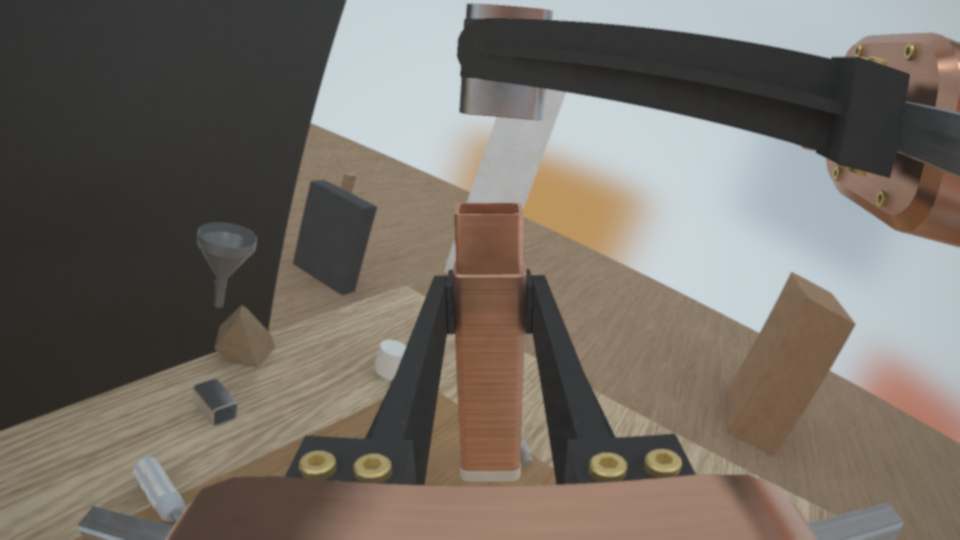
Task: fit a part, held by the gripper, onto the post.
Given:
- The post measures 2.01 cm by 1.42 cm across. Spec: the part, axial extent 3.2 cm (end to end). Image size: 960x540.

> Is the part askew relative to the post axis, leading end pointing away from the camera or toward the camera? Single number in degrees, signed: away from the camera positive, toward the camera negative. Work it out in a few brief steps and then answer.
If it were straight, the part would be seen about 86° from end-on
It's seen about 84° from end-on
Its tail end leans 86 - 84 = 2° toward the camera, so its leading end points away from the camera
Answer: 2
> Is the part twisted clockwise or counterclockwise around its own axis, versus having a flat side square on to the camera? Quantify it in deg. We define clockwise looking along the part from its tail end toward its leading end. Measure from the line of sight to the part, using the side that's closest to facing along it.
clockwise, 1 deg
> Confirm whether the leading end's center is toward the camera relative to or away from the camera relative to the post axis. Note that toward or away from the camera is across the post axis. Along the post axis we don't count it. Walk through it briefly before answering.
Leading end at x=501, y=113, post at x=489, y=208
Gap along the axis ≈ 27.7 mm
Pushed straight on, it lands at x=501, y=203
Its miss has a component of 5.2 px away from the camera
Scale that way ≈ 0.82 px/mm
Offset = 5.2 / 0.82 = 6.3 mm
Answer: away
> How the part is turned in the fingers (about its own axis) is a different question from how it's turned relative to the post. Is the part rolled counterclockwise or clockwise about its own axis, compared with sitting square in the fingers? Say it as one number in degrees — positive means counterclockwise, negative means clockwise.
11
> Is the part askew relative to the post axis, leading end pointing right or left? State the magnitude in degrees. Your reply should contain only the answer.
left, 5 deg
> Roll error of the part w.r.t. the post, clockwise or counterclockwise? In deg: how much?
clockwise, 2 deg
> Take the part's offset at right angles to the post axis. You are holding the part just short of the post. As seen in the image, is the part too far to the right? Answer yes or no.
Yes
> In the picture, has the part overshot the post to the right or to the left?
It has overshot to the right.
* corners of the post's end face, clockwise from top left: x=456, y=202, x=521, y=202, x=524, y=214, x=453, y=215
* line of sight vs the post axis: 75 deg
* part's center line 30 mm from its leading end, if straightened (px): x=500, y=14
